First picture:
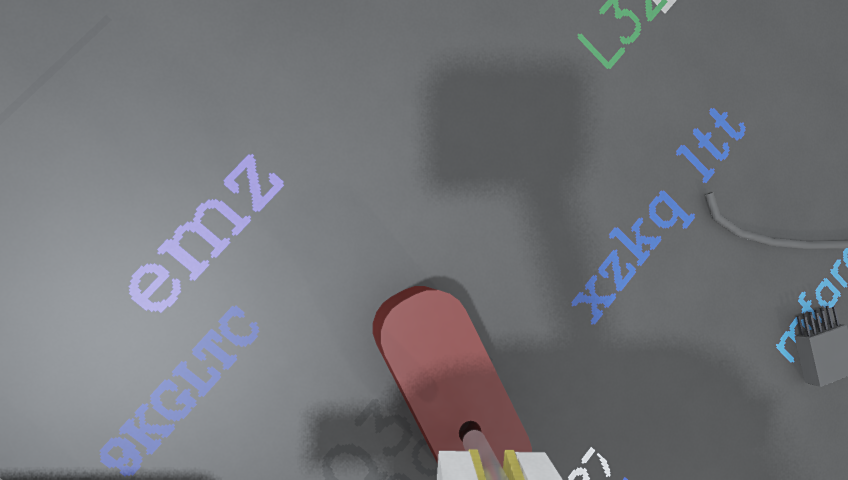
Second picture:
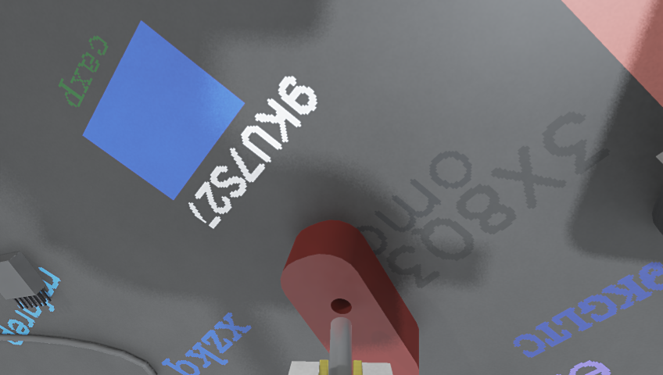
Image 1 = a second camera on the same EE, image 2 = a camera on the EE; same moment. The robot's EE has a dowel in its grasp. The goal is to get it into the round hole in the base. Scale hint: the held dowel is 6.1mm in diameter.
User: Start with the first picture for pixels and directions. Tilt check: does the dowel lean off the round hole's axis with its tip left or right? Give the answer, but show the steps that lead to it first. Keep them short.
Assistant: Tip at [474, 441]
20 mm back along its center line: [488, 470]
If it were straight, that would be at [500, 470]
The difference has a component of 11.6 px left
At about 4.18 px/mm, that's 11.6 / 4.18 = 2.8 mm
Its back end leans asin(2.8 / 20) = 8° that way, so its tip points right
Answer: right

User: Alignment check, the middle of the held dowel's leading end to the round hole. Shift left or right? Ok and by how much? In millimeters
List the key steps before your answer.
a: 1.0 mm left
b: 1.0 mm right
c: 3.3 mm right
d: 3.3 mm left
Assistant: Tip at [474, 441], round hole at [470, 432]
Gap along the axis ≈ 6.8 mm
Pushed straight in, it lands at [466, 432]
Its miss has a component of 3.5 px left
Scale that way ≈ 3.5 px/mm
Offset = 3.5 / 3.5 = 1.0 mm
Answer: b

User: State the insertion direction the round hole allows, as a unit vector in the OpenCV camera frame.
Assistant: [-0.22, 0.01, 0.98]

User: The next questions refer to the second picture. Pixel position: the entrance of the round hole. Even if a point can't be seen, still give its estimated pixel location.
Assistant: [341, 306]

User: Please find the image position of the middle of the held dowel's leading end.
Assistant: [341, 323]

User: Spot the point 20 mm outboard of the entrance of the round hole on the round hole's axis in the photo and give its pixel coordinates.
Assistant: [330, 360]

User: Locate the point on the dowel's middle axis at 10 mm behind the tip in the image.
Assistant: [340, 351]

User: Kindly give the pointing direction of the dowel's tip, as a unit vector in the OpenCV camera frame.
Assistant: [0.03, -0.50, 0.86]

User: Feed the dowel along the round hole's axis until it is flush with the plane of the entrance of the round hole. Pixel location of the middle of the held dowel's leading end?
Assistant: [344, 306]

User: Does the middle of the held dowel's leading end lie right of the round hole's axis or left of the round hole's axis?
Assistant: right

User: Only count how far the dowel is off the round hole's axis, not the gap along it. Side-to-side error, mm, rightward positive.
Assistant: 1.0 mm
